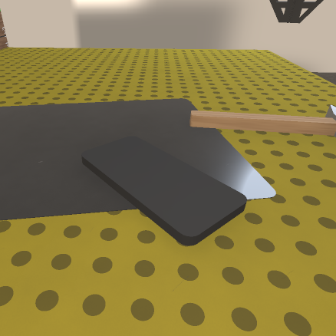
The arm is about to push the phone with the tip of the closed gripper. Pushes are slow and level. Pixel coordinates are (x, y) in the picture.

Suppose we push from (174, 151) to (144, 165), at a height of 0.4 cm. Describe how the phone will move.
It slides, and turns counterclockwise by about 20° (seen from above).
